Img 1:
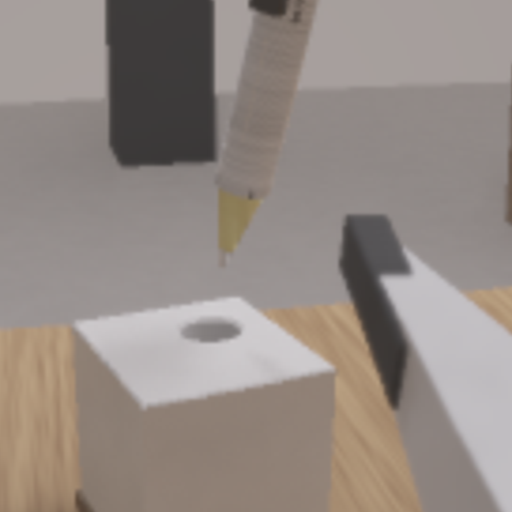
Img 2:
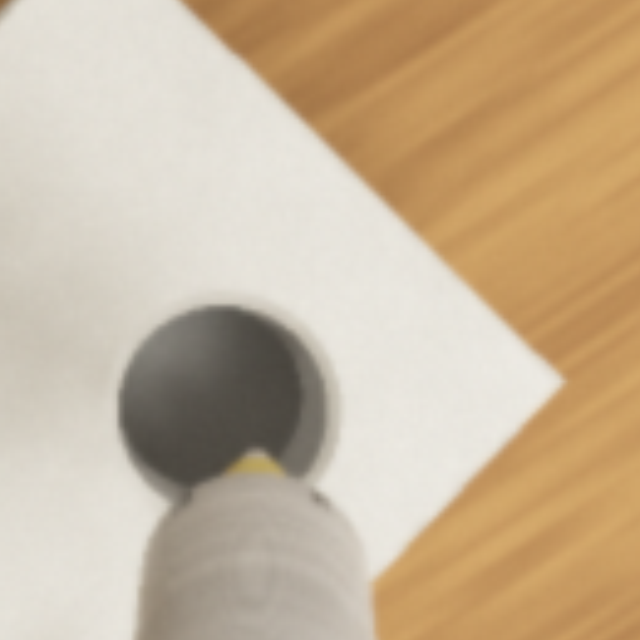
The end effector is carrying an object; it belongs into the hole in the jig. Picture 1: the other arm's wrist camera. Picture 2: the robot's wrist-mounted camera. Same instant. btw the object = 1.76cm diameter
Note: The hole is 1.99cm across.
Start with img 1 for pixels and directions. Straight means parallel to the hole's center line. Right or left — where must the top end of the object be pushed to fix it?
It must be pushed to the left.
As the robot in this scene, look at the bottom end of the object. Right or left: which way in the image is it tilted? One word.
left
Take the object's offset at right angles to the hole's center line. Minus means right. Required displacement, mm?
3.7 mm
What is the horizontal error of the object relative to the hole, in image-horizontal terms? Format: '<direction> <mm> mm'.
right 3.7 mm
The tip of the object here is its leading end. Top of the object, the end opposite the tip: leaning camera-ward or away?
Camera-ward
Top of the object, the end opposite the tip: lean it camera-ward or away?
Away
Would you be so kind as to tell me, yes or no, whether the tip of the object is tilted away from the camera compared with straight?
Yes
